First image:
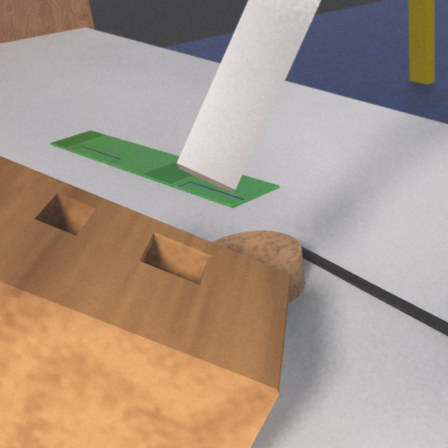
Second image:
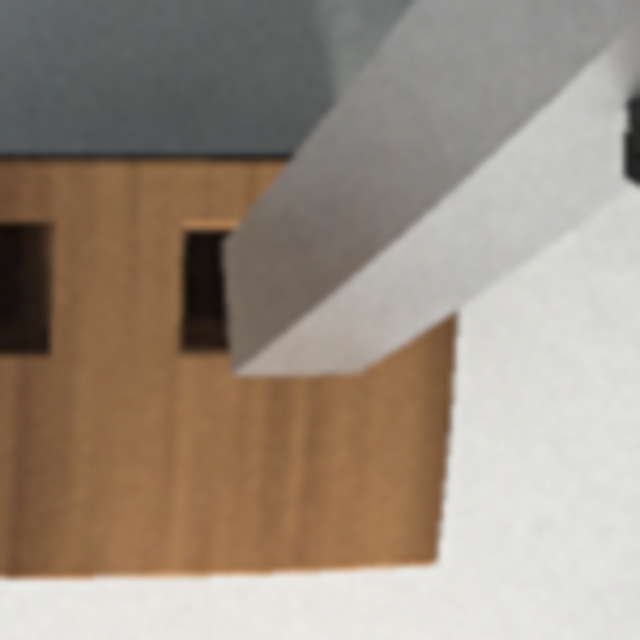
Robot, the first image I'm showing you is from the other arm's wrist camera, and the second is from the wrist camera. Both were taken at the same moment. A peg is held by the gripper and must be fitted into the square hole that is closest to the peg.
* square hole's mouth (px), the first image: (177, 258)
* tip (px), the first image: (205, 179)
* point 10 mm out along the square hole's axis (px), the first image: (190, 225)
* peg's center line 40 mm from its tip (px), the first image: (275, 20)
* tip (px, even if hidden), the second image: (288, 310)
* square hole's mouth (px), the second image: (242, 289)
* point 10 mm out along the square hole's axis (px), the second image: (264, 296)
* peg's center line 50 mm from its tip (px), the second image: (494, 122)
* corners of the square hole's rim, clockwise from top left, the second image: (185, 228), (300, 227), (296, 349), (182, 350)
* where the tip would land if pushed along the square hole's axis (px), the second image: (234, 292)
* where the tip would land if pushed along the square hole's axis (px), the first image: (173, 257)
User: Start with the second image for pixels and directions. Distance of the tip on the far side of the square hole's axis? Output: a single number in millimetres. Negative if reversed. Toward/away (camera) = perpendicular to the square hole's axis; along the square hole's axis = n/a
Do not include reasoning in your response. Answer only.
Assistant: -0.8
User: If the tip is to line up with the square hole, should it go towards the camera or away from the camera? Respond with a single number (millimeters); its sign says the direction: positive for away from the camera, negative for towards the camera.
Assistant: 0.8
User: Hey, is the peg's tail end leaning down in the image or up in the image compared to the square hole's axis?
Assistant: up
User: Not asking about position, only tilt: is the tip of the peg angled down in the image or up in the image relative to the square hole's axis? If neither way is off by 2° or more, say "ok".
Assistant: down
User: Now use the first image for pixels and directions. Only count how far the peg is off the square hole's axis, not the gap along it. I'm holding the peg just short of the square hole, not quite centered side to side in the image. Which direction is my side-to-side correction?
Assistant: Rightward.
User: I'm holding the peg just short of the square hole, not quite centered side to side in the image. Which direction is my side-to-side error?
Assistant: Leftward.
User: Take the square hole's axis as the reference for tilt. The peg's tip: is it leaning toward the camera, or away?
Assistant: toward
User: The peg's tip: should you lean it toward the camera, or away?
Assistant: away
